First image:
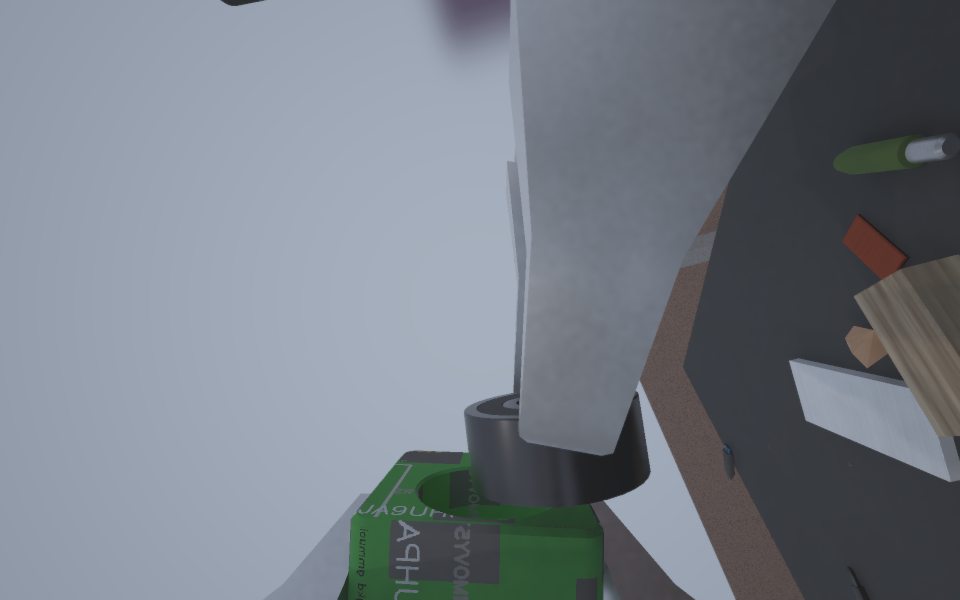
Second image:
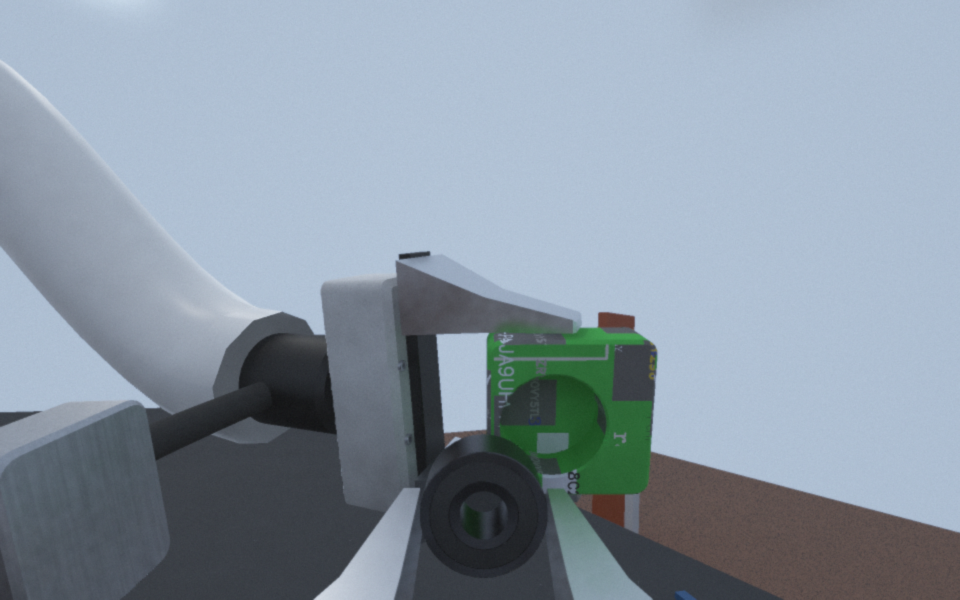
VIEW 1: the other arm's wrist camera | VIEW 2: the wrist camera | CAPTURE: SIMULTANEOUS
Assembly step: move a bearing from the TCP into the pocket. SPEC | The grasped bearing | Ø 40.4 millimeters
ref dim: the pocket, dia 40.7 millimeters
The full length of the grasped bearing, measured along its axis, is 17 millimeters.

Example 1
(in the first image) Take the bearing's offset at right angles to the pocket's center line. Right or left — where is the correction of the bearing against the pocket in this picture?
Left
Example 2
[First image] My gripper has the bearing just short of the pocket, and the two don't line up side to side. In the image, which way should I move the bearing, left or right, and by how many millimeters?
Left, 18 mm
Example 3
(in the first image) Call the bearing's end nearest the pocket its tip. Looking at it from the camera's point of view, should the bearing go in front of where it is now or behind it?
behind
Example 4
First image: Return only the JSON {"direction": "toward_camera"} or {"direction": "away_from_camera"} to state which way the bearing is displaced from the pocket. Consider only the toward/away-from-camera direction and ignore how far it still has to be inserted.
{"direction": "toward_camera"}
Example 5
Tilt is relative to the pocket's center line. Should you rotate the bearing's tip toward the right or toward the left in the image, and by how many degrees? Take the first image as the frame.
Toward the left, 9°
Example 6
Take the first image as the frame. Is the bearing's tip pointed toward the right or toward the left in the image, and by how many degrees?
Toward the right, 9°
